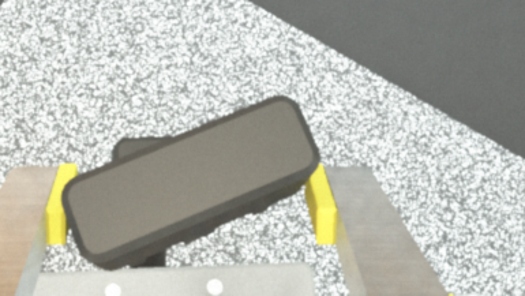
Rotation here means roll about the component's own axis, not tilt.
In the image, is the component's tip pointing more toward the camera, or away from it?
away
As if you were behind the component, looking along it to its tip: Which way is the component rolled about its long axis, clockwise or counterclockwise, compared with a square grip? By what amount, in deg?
counterclockwise, 22 degrees
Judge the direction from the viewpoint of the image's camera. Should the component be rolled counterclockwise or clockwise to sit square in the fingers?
clockwise
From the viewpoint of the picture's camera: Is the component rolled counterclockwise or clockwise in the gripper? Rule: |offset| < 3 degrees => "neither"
counterclockwise
